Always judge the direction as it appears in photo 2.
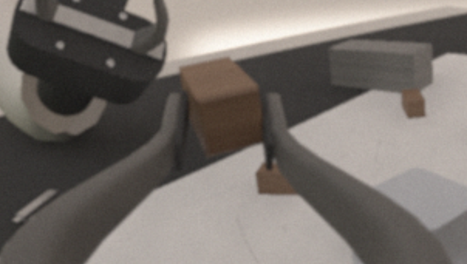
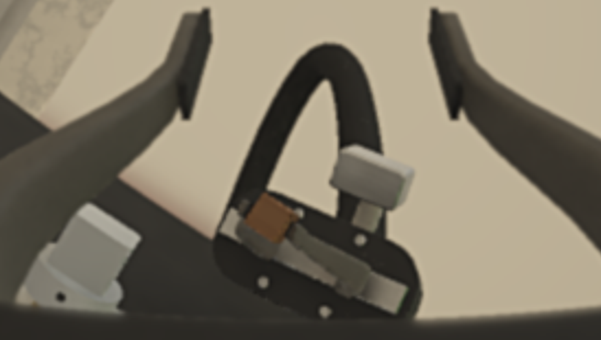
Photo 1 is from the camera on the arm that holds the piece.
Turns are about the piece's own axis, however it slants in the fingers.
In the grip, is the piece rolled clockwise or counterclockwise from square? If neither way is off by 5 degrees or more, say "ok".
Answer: Clockwise
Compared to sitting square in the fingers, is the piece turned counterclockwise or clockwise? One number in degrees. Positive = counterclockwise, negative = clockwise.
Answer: -9
